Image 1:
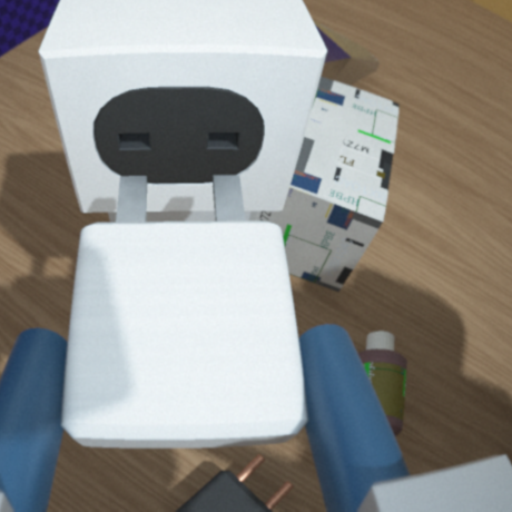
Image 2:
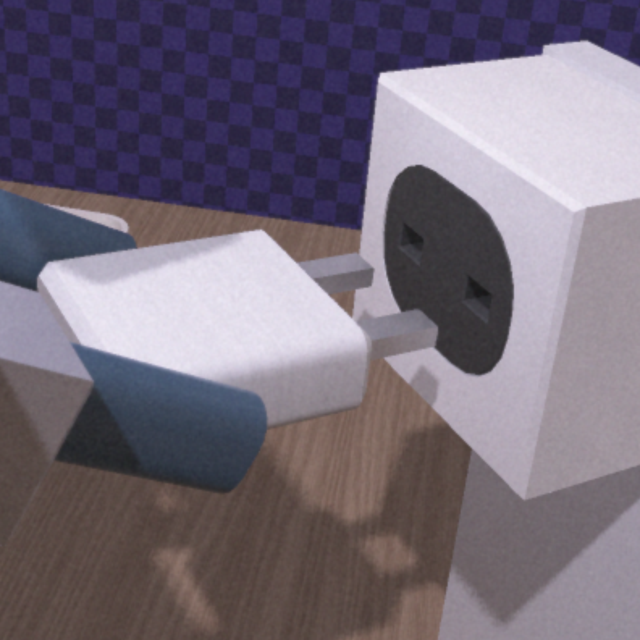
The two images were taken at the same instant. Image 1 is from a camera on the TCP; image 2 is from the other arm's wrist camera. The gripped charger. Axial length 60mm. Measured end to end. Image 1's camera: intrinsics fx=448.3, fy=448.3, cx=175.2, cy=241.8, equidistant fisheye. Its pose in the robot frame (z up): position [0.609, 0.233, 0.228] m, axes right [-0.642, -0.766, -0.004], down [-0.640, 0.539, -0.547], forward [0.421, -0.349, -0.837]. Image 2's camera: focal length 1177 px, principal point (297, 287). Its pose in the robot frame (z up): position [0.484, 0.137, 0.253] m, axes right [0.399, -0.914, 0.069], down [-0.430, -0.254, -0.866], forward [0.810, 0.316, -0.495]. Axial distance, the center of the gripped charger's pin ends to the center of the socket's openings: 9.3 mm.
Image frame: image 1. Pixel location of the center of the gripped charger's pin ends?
(179, 179)
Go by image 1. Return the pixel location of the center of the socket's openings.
(178, 141)
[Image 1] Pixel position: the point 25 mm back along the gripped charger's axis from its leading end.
(181, 270)
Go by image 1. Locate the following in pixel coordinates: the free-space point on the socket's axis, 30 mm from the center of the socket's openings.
(180, 243)
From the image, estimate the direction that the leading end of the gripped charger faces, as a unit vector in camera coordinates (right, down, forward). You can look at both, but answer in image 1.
[-0.01, -0.83, 0.56]
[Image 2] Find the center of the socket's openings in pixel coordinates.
(442, 269)
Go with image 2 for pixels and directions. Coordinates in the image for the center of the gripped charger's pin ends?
(396, 297)
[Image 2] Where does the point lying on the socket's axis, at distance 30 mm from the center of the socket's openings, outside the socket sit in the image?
(295, 298)
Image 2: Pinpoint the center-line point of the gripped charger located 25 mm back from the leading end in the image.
(272, 320)
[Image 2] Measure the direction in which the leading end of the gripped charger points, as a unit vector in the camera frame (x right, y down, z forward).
[0.89, -0.16, 0.43]
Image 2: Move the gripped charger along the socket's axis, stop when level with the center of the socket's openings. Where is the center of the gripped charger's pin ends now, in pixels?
(439, 288)
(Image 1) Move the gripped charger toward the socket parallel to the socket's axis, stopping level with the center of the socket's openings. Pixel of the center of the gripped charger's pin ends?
(179, 151)
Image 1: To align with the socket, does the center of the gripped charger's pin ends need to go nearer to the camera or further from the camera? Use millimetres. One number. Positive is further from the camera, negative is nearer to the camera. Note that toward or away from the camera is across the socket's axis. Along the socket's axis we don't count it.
-3.9
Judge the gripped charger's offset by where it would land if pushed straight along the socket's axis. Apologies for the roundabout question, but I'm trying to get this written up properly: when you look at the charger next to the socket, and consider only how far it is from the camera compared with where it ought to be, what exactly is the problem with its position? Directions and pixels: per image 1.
It's too far from the camera
